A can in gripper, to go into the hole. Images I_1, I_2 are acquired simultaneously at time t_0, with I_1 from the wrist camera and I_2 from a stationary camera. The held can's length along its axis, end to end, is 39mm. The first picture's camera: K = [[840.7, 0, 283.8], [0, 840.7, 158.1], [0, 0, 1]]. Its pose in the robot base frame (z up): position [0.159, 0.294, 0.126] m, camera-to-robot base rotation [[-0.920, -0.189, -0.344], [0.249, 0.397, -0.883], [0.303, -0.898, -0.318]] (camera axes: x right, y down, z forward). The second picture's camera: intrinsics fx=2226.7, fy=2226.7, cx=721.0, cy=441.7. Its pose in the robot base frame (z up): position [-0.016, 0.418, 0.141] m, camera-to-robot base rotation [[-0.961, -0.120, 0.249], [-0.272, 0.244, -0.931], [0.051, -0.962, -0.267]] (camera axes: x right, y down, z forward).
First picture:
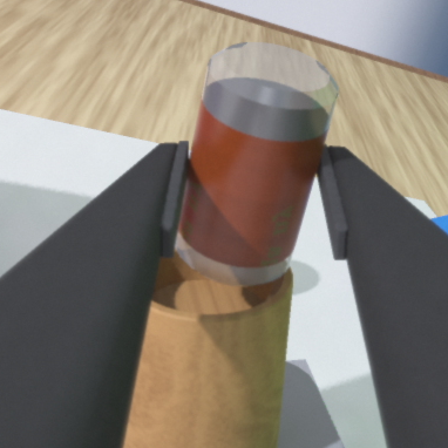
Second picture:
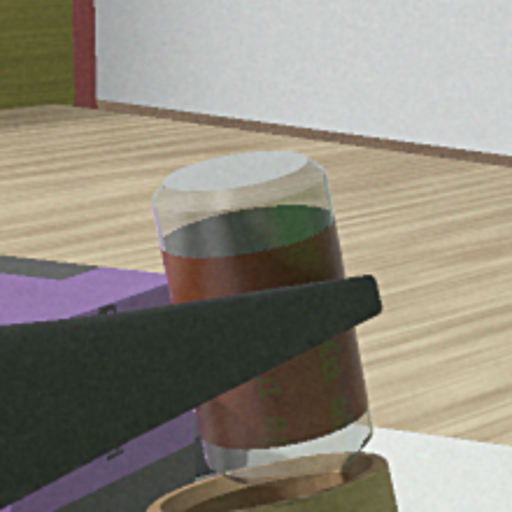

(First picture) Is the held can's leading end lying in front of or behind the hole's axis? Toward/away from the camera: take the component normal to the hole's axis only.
behind
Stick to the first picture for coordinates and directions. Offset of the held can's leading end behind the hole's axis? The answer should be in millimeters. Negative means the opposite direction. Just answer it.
1.2
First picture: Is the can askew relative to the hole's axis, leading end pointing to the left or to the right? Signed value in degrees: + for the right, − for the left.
-8
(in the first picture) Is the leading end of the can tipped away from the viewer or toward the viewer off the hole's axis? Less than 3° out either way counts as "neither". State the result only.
away
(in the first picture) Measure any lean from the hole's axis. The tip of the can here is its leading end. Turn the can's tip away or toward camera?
toward
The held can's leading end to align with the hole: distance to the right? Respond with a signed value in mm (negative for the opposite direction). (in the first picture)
-4.2
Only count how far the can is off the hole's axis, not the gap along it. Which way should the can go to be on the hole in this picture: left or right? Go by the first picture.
left
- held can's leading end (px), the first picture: [231, 255]
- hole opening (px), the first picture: [207, 270]
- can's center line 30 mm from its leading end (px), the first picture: [264, 114]
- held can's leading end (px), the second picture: [293, 458]
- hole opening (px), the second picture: [267, 483]
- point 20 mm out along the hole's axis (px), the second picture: [234, 336]
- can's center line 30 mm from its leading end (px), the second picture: [249, 240]
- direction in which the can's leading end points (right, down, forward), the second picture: [0.11, 0.92, 0.37]
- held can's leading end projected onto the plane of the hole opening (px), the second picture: [297, 479]
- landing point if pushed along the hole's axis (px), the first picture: [230, 268]
